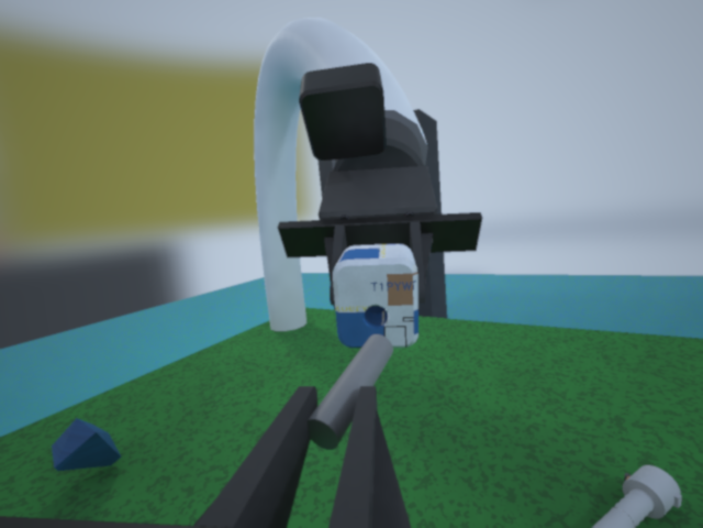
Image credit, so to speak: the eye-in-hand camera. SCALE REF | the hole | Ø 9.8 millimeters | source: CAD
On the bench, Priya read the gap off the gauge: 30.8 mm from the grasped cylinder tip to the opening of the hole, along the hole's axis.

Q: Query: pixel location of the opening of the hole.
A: (375, 316)
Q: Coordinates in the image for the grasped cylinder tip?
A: (380, 346)
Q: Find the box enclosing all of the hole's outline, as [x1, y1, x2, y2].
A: [364, 305, 387, 327]
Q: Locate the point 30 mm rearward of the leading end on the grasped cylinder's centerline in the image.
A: (333, 417)
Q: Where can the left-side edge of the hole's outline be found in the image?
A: (363, 315)
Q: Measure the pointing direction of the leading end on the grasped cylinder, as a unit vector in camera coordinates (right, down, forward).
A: [0.43, -0.36, 0.83]
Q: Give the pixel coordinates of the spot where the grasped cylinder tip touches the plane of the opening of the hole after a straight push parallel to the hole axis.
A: (382, 308)
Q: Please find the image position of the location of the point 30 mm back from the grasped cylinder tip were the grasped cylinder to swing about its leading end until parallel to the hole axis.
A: (376, 413)
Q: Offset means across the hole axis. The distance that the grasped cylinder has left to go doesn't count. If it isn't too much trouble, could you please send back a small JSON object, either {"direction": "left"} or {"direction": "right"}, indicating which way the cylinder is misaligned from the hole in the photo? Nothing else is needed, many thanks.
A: {"direction": "right"}
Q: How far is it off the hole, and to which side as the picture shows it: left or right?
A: 2 mm to the right
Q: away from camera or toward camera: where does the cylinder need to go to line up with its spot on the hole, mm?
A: away from camera, 4 mm
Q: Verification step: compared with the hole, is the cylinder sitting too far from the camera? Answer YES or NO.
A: NO
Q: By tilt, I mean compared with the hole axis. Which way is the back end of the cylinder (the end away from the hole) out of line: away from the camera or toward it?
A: Away from the camera
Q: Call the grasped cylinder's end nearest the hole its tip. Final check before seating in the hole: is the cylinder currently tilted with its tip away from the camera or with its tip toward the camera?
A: It is tilted with its tip 8° toward the camera.
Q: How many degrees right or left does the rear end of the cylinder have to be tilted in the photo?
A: 20° right.
